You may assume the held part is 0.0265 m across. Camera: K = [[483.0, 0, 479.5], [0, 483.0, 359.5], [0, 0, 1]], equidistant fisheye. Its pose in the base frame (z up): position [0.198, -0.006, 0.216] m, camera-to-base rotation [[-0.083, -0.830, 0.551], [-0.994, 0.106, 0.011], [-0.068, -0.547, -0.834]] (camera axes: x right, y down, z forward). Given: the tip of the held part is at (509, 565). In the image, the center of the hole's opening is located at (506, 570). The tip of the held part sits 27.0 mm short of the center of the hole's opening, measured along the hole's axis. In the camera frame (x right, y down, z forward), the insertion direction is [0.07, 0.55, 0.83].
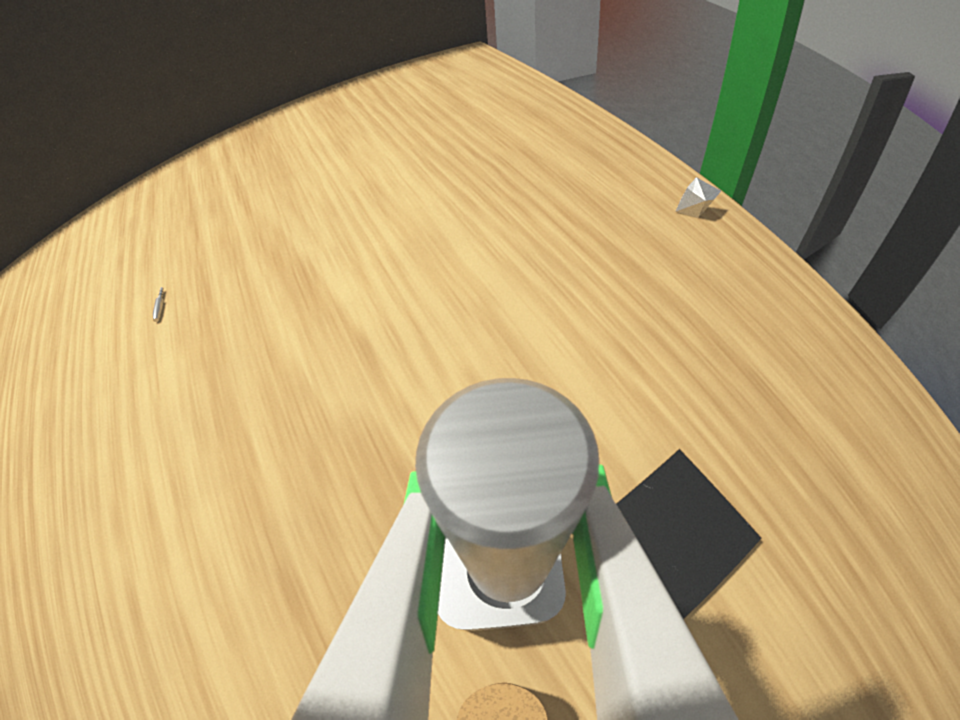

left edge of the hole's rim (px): (466, 570)
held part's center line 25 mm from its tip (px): (509, 553)
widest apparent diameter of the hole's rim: 80 px
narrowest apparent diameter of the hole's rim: 76 px
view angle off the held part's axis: 8 deg
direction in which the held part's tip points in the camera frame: [0.06, 0.54, 0.84]
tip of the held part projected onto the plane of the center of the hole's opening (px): (510, 575)

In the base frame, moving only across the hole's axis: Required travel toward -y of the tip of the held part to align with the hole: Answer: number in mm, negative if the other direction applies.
-1.2

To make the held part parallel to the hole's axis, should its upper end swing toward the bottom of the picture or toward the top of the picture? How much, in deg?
0 deg

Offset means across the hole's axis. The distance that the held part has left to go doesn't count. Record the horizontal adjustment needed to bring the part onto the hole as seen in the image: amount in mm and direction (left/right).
1.4 mm left

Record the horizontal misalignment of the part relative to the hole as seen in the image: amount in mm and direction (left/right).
1.4 mm right

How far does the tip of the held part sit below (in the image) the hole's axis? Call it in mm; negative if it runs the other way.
2.2

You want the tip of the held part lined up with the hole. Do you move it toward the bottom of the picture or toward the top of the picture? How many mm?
up, 2.2 mm

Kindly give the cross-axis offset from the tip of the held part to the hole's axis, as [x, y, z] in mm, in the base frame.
[2.3, 1.2, 0.0]

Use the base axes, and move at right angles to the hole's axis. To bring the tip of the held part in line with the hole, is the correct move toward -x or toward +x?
+x

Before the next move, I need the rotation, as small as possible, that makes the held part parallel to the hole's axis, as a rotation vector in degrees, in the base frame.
[0, 0, 0]

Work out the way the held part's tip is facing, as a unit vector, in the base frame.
[0.01, 0.01, -1.00]

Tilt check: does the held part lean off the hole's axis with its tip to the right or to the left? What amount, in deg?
left, 1 deg
